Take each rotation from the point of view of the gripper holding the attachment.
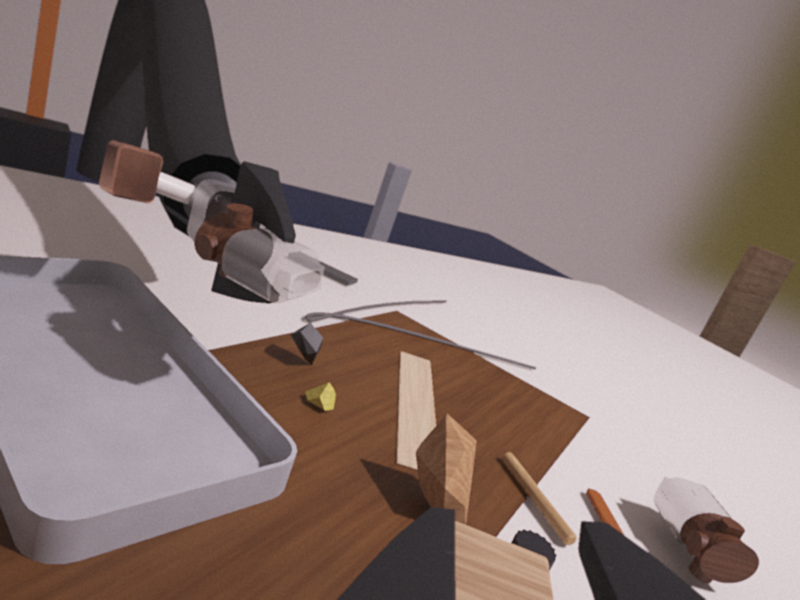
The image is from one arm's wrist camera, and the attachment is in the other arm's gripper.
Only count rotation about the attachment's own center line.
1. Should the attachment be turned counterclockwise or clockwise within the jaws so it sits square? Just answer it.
Counterclockwise
